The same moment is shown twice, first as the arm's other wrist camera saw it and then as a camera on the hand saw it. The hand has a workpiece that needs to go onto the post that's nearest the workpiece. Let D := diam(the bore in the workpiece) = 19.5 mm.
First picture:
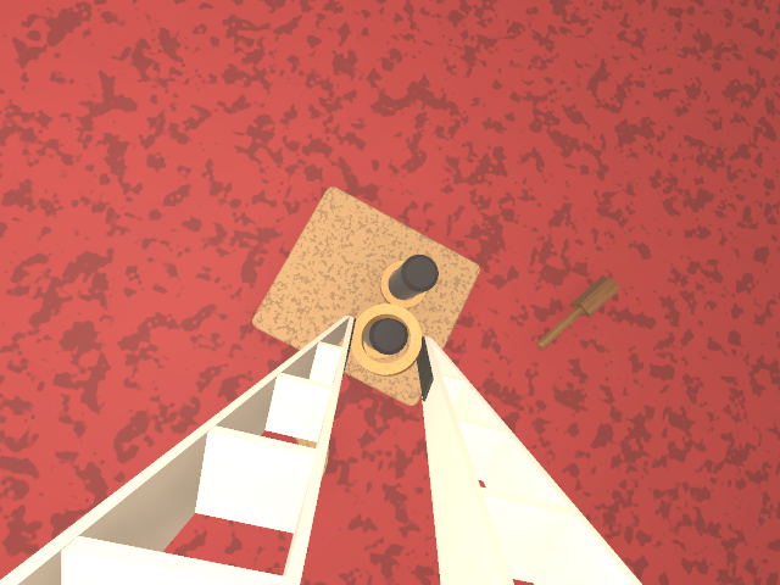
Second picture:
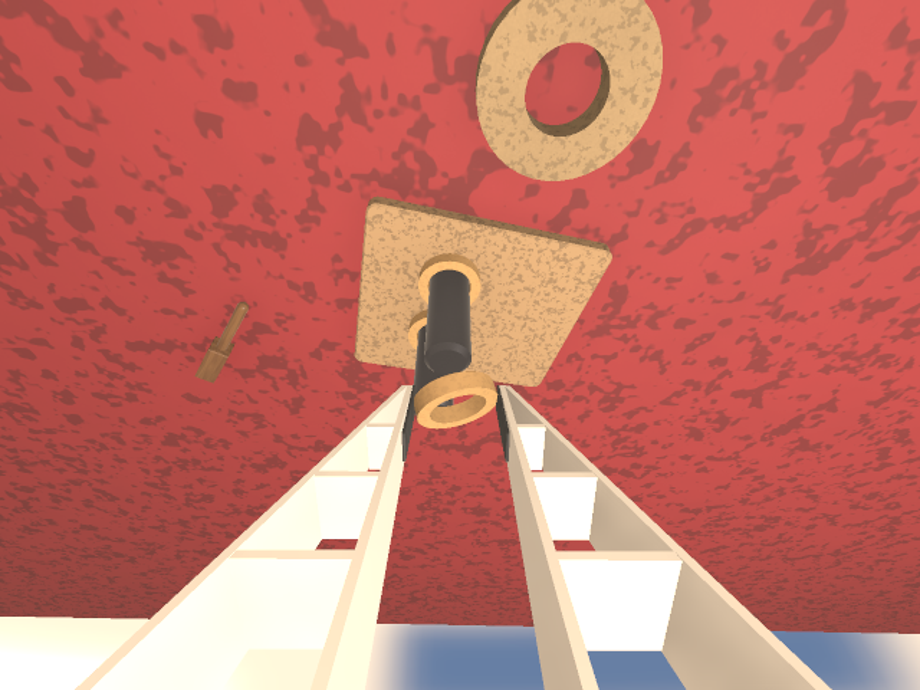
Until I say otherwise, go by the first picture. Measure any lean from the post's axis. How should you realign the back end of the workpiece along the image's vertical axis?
Tilt it down
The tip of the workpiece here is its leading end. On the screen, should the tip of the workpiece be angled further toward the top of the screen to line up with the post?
Yes
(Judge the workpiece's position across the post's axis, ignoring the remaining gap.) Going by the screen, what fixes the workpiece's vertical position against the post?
Bring it higher
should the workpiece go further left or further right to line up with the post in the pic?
further right
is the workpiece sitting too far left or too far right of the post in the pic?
too far left
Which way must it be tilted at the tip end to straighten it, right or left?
left
